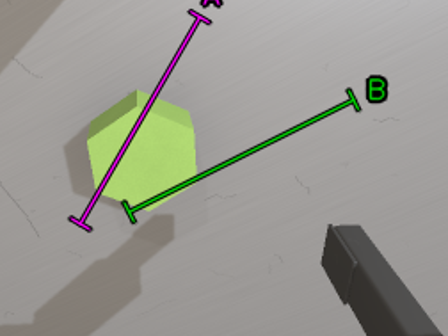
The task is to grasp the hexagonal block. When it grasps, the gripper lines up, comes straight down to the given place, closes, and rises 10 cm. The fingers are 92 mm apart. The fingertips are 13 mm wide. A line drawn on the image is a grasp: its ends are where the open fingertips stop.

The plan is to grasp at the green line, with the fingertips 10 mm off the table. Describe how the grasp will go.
A finger catches its edge, and pushes it aside.
